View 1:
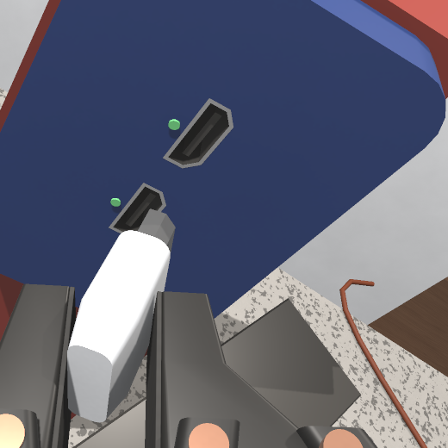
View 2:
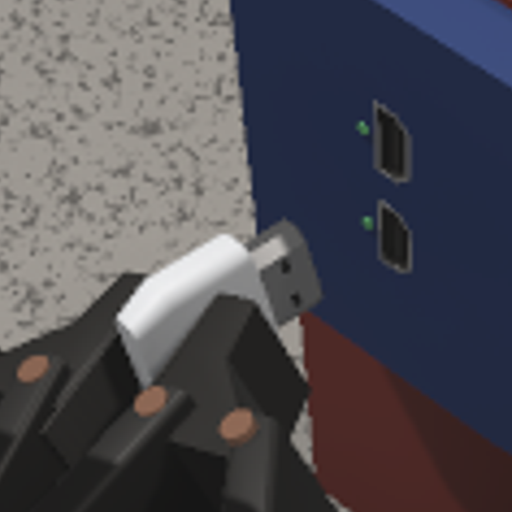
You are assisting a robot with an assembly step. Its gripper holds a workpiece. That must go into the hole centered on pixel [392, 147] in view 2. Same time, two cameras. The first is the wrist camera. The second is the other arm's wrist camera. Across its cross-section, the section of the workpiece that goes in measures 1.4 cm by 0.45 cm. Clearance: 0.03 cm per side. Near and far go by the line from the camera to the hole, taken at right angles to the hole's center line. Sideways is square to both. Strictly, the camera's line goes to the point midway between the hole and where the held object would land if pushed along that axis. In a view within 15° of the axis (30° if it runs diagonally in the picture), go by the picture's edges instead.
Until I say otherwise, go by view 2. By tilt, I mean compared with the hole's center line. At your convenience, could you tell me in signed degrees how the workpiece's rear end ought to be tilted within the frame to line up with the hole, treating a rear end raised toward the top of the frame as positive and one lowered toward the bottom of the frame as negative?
-11.5°
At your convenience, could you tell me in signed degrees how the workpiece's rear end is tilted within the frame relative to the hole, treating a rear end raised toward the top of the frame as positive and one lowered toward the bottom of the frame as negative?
+11.5°
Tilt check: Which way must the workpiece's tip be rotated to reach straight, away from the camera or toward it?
The tip must be rotated 3.9° away from the camera.
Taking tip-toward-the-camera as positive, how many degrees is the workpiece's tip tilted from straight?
3.9 degrees
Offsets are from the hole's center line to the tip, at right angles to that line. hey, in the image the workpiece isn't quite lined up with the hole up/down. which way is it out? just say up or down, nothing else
down
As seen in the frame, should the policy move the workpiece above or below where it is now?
Above
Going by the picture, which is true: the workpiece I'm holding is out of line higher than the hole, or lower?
lower
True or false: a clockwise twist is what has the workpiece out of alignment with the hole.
False
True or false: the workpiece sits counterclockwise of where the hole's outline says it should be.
True.
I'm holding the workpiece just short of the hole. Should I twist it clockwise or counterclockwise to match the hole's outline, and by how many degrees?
Clockwise, 23.2 degrees.
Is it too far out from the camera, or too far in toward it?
Too far out from the camera, 8.0 mm.
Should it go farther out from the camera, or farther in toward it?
Farther in toward the camera, 8.0 mm.
